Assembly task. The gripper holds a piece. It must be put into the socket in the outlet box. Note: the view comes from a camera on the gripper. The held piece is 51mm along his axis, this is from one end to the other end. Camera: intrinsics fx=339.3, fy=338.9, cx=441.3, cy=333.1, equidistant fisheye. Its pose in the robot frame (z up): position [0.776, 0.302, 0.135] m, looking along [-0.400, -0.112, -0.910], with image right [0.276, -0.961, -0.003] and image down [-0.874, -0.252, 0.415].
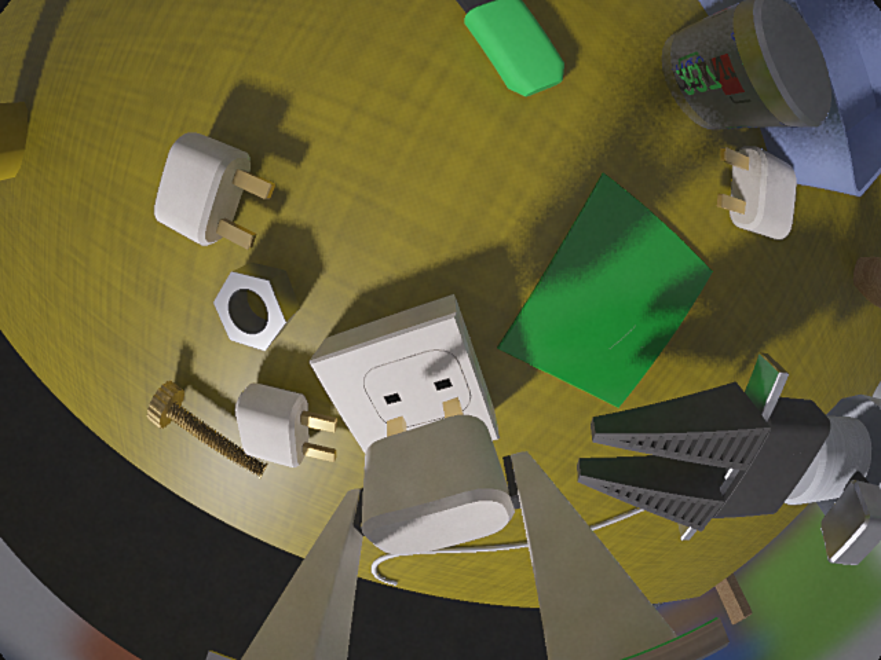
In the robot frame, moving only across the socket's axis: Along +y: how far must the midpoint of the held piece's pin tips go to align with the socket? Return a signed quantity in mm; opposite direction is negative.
+3
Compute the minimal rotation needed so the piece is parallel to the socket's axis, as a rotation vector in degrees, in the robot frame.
[-8, 1, 0]
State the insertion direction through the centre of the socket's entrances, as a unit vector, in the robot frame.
[0.00, 0.00, -1.00]
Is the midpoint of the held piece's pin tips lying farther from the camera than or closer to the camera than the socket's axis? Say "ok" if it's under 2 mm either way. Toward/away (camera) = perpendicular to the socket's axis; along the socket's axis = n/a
ok
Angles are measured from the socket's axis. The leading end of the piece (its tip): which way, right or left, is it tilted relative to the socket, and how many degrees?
Left, 7°
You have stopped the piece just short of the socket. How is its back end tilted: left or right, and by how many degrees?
Right, 7°
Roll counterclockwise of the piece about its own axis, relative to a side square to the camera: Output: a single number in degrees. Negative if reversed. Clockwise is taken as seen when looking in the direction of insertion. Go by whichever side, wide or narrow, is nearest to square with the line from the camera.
+16
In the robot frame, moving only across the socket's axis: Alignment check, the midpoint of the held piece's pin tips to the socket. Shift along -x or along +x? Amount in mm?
0 mm
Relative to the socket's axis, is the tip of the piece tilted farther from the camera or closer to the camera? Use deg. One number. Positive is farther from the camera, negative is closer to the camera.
-2
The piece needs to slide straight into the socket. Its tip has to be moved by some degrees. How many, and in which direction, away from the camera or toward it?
2 degrees, away from the camera.
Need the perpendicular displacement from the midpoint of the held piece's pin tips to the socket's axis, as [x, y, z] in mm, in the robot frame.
[0.1, 3.3, 0.0]
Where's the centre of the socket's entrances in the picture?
(417, 391)
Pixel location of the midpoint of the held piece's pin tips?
(423, 411)
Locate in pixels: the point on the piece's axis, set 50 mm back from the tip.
(439, 529)
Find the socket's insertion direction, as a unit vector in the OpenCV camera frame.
[0.00, -0.41, 0.91]
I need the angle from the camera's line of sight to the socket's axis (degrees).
35°
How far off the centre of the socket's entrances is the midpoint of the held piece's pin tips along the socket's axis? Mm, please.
12 mm
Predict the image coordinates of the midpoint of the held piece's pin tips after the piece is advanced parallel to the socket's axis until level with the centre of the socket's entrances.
(425, 394)
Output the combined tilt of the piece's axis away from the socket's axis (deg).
8°
